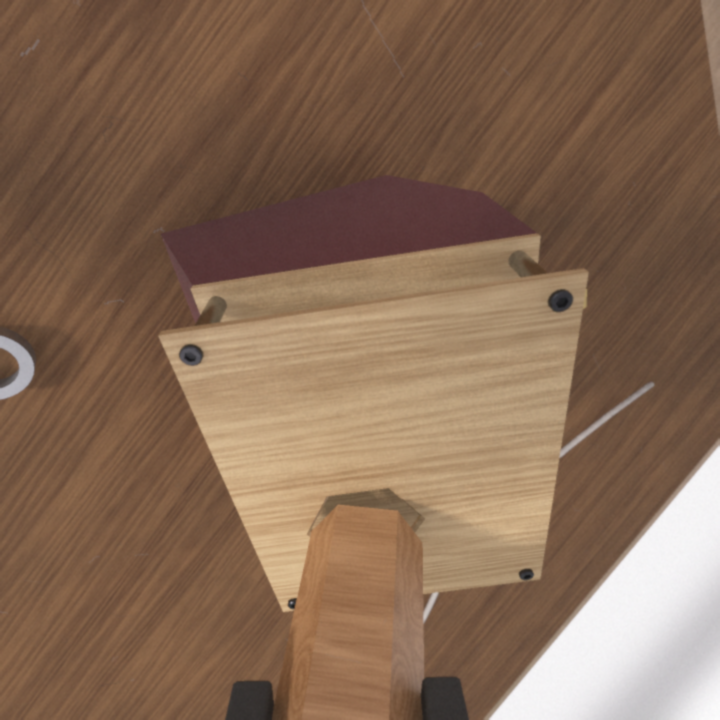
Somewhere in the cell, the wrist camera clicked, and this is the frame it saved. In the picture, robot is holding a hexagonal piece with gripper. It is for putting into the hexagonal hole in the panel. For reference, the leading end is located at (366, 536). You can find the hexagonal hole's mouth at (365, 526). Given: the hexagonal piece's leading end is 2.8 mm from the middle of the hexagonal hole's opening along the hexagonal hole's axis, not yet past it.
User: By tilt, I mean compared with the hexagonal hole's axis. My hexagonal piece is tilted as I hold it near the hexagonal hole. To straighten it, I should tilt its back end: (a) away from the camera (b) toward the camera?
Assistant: b
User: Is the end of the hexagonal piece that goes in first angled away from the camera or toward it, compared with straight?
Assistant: toward
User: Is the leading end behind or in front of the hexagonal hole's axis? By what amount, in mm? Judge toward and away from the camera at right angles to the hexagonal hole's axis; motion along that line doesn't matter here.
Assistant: 1.1 mm behind
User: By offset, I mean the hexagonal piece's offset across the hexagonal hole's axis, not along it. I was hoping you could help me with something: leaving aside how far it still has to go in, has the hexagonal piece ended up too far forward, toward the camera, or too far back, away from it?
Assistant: back
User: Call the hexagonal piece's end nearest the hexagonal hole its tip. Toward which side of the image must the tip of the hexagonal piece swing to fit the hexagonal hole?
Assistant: Left
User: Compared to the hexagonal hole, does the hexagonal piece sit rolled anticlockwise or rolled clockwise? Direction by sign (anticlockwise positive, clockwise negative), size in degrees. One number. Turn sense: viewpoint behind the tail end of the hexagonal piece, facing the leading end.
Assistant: -8.9
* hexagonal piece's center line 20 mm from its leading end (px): (359, 606)
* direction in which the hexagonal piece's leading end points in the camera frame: [0.11, -0.59, 0.80]
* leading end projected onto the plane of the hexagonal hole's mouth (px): (366, 528)
